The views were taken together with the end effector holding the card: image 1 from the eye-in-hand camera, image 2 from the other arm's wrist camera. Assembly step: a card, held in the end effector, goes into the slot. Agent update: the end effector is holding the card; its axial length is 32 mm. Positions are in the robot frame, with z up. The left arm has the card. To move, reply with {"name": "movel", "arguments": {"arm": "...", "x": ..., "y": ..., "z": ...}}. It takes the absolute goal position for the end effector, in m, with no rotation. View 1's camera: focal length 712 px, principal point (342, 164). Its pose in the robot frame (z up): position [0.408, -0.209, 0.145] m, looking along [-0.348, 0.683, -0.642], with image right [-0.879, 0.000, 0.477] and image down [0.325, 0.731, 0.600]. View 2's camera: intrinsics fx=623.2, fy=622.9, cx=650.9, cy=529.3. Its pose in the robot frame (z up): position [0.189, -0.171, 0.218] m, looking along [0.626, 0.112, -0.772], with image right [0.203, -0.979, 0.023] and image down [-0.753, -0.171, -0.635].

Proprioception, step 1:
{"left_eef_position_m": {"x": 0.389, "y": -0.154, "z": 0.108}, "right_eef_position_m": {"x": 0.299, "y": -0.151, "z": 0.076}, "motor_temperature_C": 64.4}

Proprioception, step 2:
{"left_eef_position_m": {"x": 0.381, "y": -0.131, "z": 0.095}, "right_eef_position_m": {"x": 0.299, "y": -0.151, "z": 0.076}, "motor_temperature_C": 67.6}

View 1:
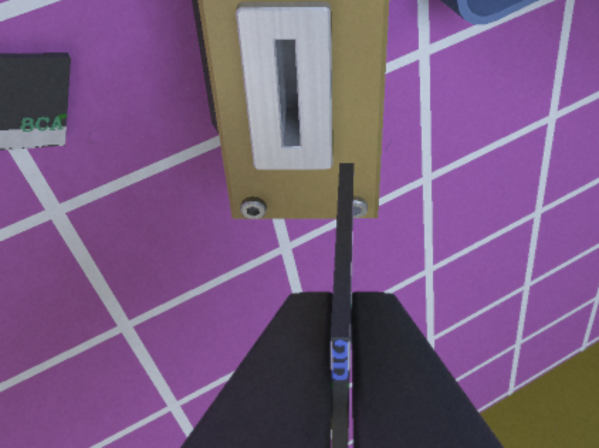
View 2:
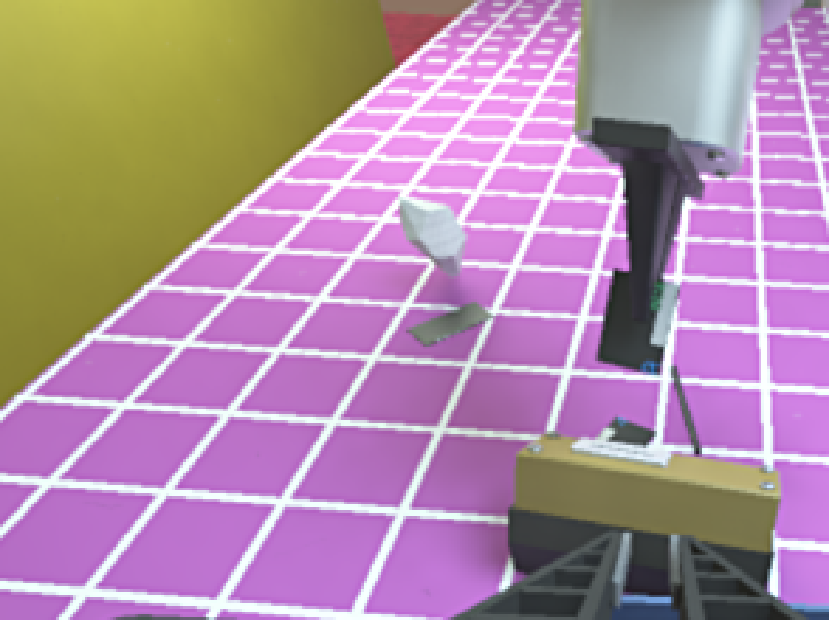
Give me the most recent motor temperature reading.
67.6 C
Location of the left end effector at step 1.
{"x": 0.389, "y": -0.154, "z": 0.108}
